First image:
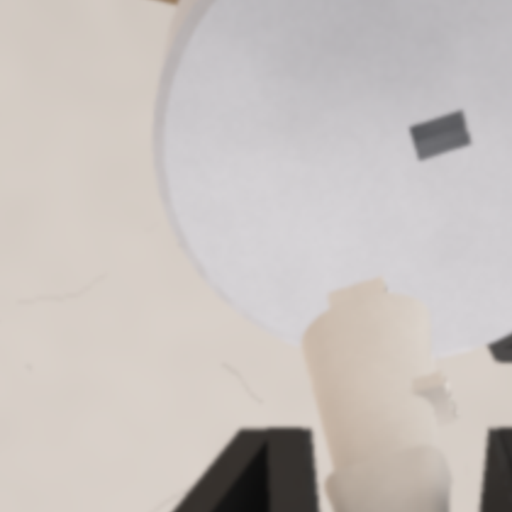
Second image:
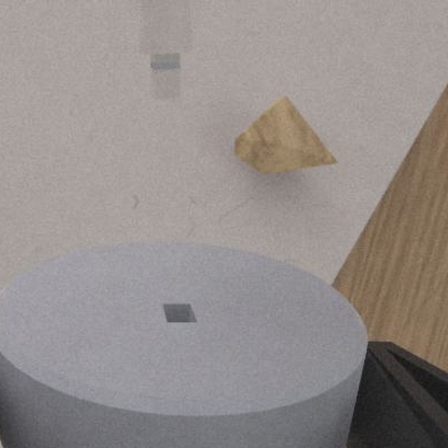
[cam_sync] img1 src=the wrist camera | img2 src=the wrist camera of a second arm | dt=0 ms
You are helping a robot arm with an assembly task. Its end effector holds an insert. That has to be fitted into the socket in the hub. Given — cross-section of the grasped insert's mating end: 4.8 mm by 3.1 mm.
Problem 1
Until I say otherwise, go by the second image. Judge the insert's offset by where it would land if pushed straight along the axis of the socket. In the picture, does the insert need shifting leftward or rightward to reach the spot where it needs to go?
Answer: It needs shifting rightward.

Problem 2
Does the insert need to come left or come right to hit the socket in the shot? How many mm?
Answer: Right, 3.1 mm

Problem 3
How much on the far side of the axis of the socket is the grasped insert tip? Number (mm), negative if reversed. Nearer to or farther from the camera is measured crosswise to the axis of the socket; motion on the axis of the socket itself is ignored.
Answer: 10.5

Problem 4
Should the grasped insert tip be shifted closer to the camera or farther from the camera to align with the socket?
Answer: closer
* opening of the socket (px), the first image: (440, 135)
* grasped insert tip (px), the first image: (360, 298)
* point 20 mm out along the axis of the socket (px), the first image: (472, 216)
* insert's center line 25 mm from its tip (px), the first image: (388, 487)
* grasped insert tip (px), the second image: (165, 96)
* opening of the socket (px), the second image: (179, 312)
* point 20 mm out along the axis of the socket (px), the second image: (188, 155)
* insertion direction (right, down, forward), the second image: [0.00, 0.90, 0.43]
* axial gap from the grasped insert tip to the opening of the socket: 25.2 mm
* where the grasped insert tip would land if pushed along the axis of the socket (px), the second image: (157, 279)
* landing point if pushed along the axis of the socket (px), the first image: (339, 184)

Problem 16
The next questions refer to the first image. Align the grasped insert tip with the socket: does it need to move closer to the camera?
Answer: yes

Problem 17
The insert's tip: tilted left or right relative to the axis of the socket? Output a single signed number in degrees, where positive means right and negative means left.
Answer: 1

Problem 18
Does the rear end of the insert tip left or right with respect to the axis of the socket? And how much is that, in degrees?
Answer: left, 1°
